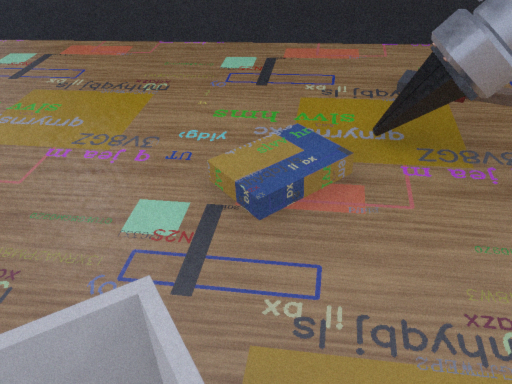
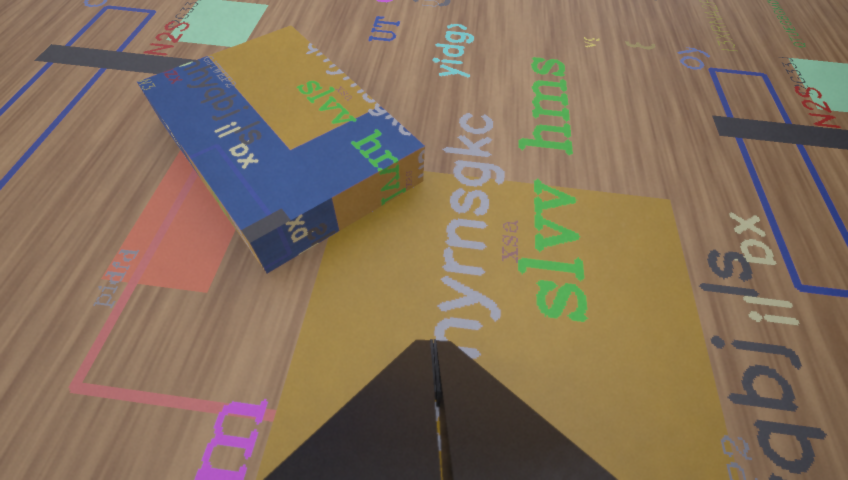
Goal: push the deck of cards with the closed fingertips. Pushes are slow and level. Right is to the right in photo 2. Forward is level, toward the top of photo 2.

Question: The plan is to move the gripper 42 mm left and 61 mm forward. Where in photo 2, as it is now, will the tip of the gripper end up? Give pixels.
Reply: (320, 188)

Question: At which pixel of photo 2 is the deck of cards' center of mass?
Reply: (280, 131)

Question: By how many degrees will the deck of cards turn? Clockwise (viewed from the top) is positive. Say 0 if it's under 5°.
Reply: 0

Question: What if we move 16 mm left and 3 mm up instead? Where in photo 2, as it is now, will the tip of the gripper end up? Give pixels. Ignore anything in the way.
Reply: (377, 340)

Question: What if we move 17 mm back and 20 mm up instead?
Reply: (437, 384)

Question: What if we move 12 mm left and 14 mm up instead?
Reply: (390, 327)
